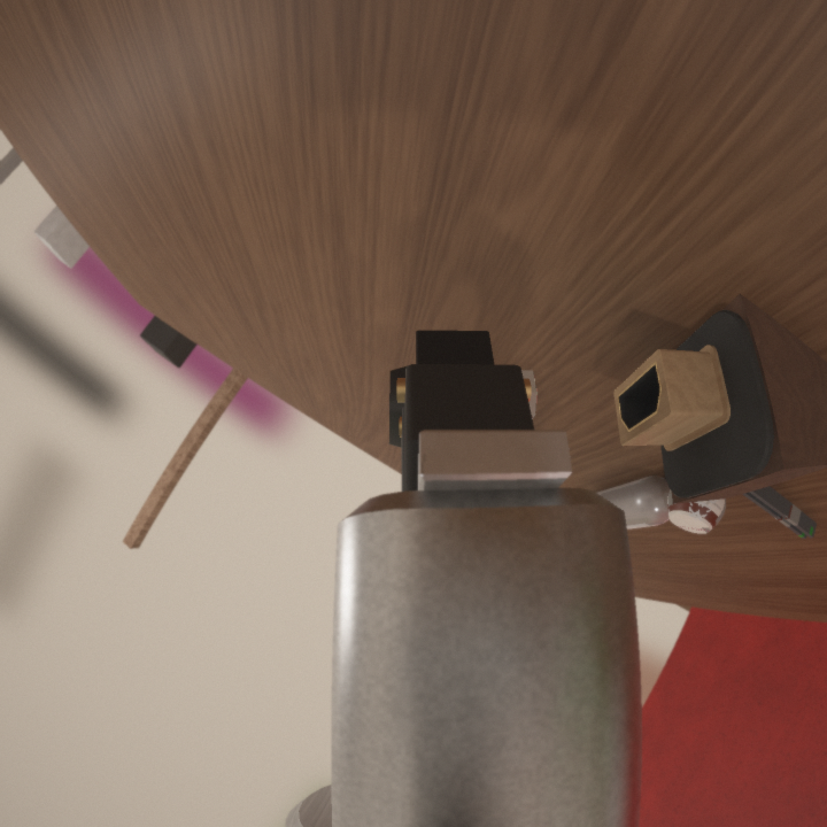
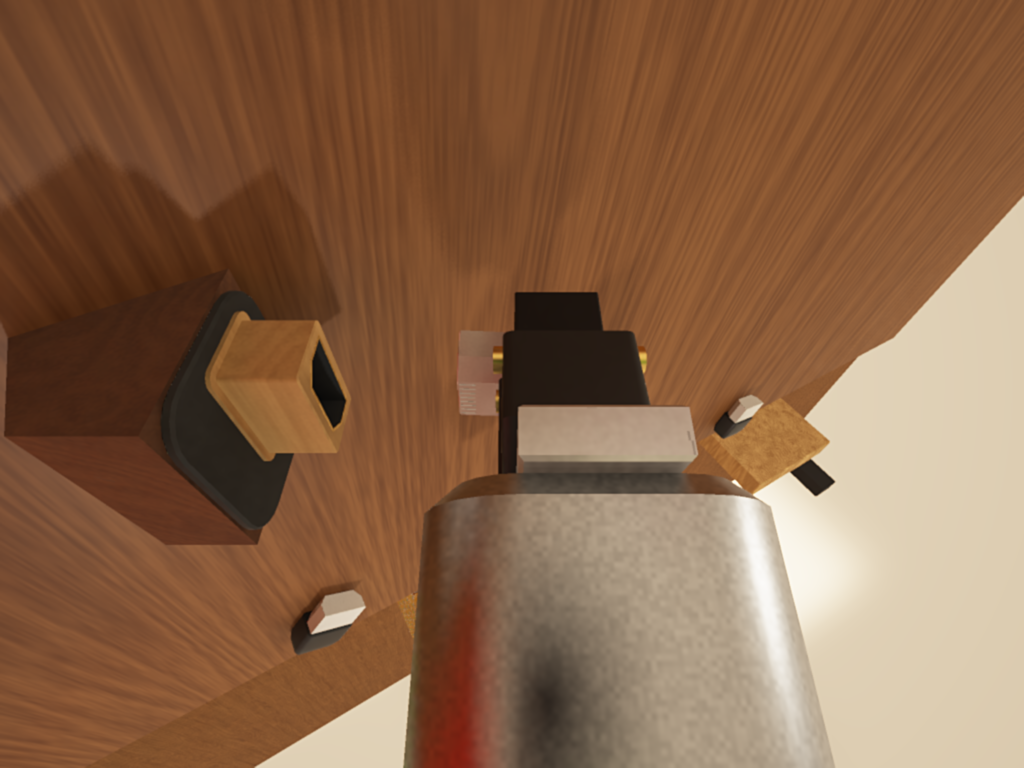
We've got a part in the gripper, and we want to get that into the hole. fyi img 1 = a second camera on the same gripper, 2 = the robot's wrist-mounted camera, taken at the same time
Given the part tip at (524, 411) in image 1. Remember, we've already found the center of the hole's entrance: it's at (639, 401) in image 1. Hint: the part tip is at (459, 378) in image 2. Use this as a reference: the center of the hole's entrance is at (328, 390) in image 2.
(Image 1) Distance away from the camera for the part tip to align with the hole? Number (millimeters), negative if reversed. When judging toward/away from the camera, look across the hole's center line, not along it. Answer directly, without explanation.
-5.2

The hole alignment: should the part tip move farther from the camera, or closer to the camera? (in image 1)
closer

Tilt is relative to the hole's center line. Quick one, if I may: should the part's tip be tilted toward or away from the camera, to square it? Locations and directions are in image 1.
Toward

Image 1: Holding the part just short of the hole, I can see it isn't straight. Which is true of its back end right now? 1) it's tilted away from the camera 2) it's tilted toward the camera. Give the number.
2

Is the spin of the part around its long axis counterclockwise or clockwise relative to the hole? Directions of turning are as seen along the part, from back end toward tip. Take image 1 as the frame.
counterclockwise

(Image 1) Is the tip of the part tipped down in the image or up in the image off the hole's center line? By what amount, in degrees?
1° down
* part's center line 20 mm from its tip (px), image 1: (453, 410)
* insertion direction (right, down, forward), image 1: [1.00, 0.00, 0.00]
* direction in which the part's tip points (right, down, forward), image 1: [1.00, 0.01, 0.05]
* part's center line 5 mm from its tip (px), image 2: (481, 379)
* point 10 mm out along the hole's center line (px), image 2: (369, 390)
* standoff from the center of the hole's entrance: 33.0 mm
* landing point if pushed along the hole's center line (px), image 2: (320, 378)
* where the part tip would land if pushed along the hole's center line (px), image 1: (630, 411)
